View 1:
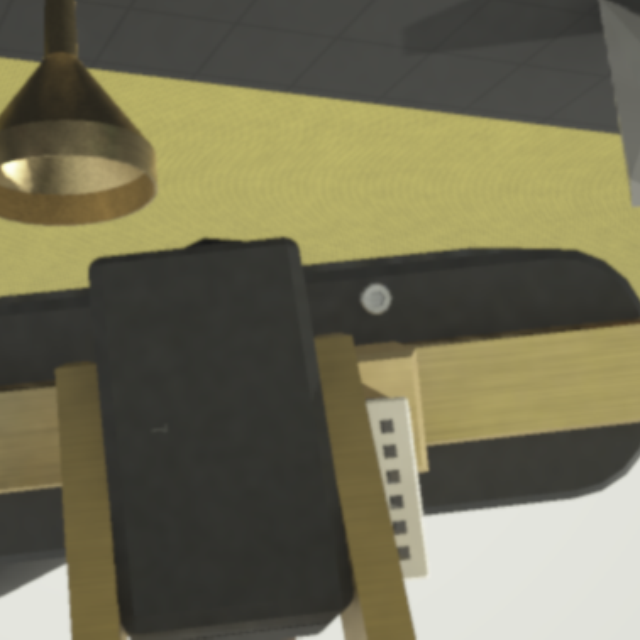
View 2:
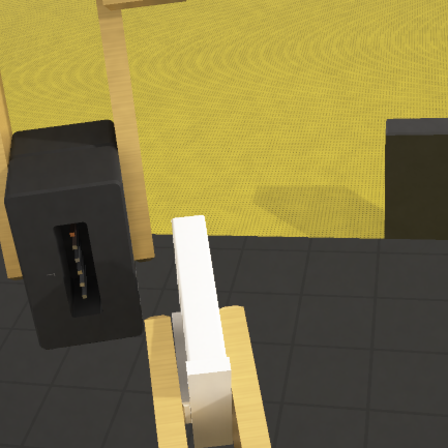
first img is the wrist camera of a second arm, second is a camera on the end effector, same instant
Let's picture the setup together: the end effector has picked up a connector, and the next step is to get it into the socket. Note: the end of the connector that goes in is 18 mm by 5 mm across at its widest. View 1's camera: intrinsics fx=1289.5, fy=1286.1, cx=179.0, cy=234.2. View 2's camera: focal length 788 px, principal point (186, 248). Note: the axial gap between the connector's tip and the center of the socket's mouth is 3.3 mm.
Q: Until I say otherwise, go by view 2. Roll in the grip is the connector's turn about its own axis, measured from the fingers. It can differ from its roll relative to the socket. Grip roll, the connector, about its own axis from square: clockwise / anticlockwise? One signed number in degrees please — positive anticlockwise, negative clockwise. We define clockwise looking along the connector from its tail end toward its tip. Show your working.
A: Across its tip, its midline runs from (174, 256) to (206, 253)
Square in the fingers, that would run from (174, 256) to (206, 253)
So it's rolled about 0°
Final answer: 0
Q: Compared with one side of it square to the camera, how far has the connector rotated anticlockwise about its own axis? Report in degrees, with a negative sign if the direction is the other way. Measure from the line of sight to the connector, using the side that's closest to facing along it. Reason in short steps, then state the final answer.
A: Across its tip, its midline runs from (174, 256) to (206, 253)
Square to the camera, that would run from (174, 256) to (206, 252)
So it's rolled about 2° clockwise
Final answer: -2
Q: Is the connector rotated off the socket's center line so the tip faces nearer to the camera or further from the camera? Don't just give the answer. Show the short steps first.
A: Tip at (190, 254)
20 mm back along its center line: (204, 360)
If it were straight, that would be at (209, 335)
The difference has a component of 27.2 px further from the camera
At about 5.44 px/mm, that's 27.2 / 5.44 = 5.0 mm
Its tail end leans asin(5.0 / 20) = 14° that way, so its tip points nearer to the camera
Final answer: nearer
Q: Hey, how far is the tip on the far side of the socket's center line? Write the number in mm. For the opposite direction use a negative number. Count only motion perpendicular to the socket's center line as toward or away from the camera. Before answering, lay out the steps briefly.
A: Tip at (190, 254), socket at (78, 271)
Gap along the axis ≈ 3.3 mm
Pushed straight in, it lands at (187, 243)
Its miss has a component of 13.7 px nearer to the camera
Scale that way ≈ 5.11 px/mm
Offset = 13.7 / 5.11 = 2.7 mm
Final answer: -2.7
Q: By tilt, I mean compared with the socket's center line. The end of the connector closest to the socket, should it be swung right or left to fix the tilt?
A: It should be swung left.
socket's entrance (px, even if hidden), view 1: (211, 479)
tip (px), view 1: (395, 489)
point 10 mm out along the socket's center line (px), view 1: (210, 498)
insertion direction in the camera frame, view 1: [-0.01, -0.37, -0.93]
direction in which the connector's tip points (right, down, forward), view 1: [0.07, -0.14, -0.99]
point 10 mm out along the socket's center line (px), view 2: (79, 309)
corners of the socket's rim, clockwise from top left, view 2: (52, 226), (86, 221), (103, 313), (71, 318)
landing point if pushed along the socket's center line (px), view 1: (399, 483)
